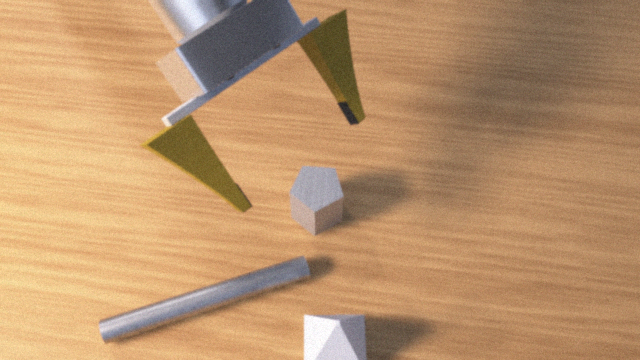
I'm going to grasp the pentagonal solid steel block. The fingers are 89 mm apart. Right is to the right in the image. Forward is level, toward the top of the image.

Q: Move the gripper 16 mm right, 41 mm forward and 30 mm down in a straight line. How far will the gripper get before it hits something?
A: All the way
